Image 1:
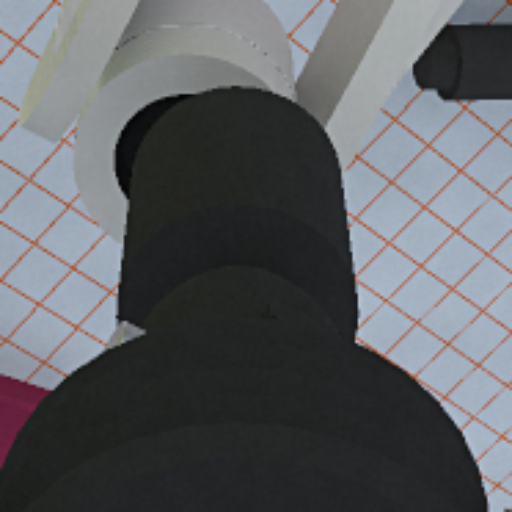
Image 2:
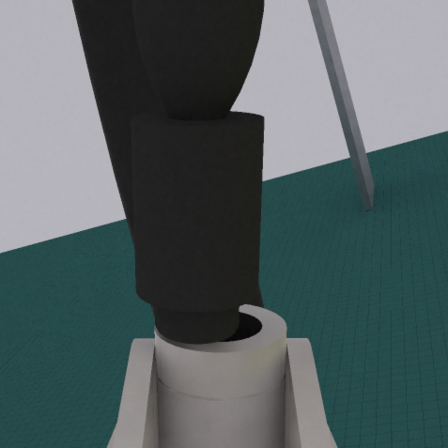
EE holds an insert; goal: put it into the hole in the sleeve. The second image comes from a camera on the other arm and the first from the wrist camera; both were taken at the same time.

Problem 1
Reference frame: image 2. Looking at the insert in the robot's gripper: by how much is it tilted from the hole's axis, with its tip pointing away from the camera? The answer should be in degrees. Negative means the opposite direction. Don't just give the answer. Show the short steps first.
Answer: If it were straight, the insert would be seen about 68° from end-on
It's seen about 66° from end-on
Its back end leans 68 - 66 = 2° toward the camera, so its tip points away from the camera
So: 2
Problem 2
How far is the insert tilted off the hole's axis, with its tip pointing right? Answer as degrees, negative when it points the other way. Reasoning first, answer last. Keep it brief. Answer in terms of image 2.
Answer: Tip at [196, 326]
30 mm back along its center line: [197, 141]
If it were straight, that would be at [193, 141]
The difference has a component of 4.6 px right
At about 6.7 px/mm, that's 4.6 / 6.7 = 0.7 mm
Its back end leans asin(0.7 / 30) = 1° that way, so its tip points left
So: -1
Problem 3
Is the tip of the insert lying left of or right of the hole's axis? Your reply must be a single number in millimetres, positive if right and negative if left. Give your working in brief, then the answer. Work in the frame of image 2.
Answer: Tip at [196, 326], hole at [220, 325]
Gap along the axis ≈ 1.0 mm
Pushed straight in, it lands at [196, 332]
Its miss has a component of 23.4 px left
Scale that way ≈ 6.05 px/mm
Offset = 23.4 / 6.05 = 3.9 mm
So: -3.9
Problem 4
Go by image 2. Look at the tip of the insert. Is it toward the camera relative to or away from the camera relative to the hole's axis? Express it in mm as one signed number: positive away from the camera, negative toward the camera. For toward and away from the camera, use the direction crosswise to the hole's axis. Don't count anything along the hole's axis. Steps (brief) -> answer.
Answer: Image 2: tip at [196, 326], hole at [220, 325]
Image 1: tip at [236, 159], hole at [186, 162]
Let g be the gap along the axis, d the offset away from image 2's camera, and s the offset to the right in image 2
s ≈ -3.9 mm
In image 2 it looks -0.2 mm out along the axis: 0.93 g + 0.38 d + 0.01 s = -0.2
In image 1 it looks -0.4 mm out along the axis: 0.41 g + 0.82 d - 0.4 s = -0.4
Solving: g = 1.0 mm, d = -2.9 mm
So: -2.9
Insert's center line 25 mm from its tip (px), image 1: [236, 270]
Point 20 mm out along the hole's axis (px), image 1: [182, 256]
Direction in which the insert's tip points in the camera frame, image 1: [0.05, -0.45, 0.89]
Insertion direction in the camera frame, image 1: [0.05, -0.48, 0.88]
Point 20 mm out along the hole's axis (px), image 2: [219, 208]
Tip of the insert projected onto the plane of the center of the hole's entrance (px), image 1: [235, 154]
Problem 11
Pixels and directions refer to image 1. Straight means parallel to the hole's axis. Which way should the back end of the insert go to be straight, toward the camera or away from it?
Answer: Away from the camera, by 2°.
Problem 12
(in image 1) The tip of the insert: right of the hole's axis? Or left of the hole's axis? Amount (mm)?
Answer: Right, 4.8 mm
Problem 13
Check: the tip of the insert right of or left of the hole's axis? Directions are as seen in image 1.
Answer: Right
